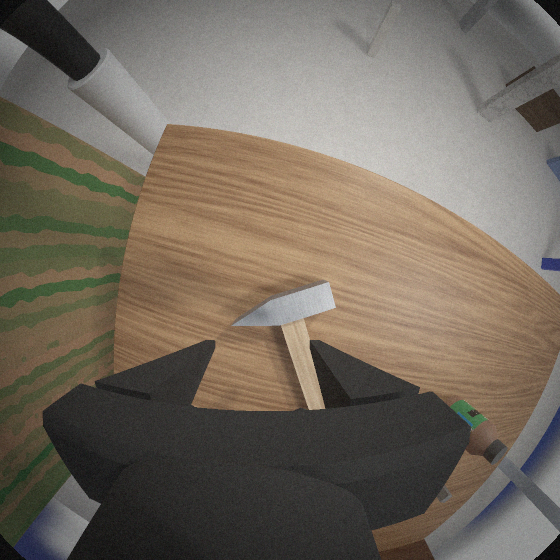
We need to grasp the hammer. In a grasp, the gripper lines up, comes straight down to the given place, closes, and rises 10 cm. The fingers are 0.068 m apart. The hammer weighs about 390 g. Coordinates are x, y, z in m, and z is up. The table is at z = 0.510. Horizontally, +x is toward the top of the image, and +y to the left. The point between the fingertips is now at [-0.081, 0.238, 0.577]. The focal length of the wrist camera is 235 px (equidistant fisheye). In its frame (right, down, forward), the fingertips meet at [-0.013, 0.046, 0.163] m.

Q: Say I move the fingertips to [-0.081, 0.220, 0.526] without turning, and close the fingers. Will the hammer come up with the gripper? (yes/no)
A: no

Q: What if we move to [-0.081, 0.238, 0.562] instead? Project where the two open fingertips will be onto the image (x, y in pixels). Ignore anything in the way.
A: [220, 336] and [306, 336]

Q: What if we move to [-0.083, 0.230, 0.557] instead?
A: [230, 336] and [315, 336]

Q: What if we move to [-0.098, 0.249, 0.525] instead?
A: [218, 339] and [289, 339]

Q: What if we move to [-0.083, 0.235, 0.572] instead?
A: [220, 343] and [312, 343]

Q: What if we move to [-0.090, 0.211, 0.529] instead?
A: [256, 334] and [330, 332]

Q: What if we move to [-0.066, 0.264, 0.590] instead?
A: [173, 326] and [271, 328]

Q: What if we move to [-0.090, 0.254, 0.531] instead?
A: [211, 333] and [284, 333]
